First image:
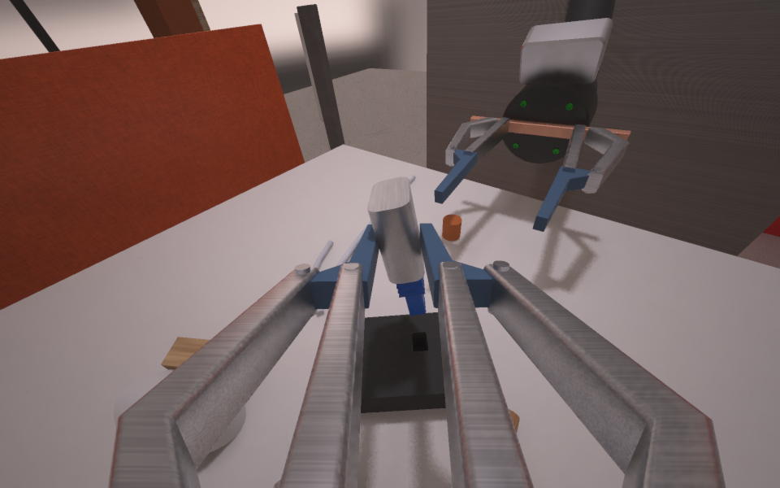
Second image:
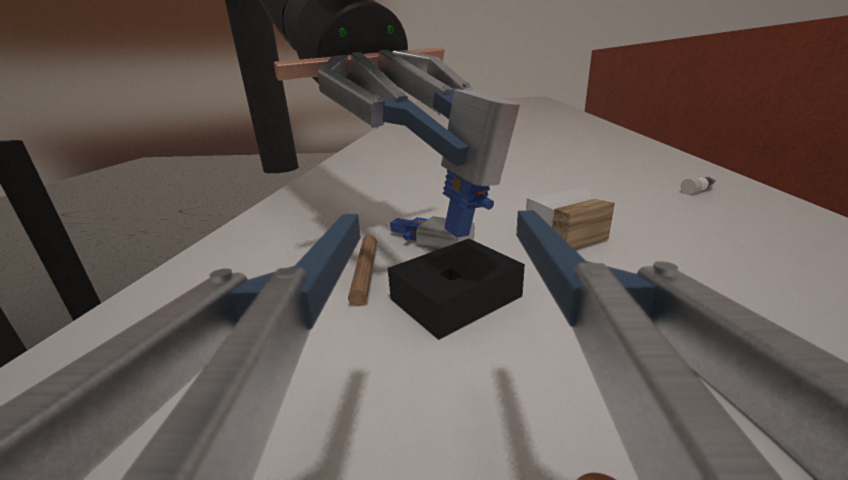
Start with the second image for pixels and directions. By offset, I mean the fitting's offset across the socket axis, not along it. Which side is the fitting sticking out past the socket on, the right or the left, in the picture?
right

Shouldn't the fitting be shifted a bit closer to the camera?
No

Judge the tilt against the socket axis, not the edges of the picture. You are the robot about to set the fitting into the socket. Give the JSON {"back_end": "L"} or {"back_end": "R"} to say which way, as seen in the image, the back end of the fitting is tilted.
{"back_end": "R"}

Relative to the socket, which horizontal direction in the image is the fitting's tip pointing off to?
Left

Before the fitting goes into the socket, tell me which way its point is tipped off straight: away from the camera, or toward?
Away
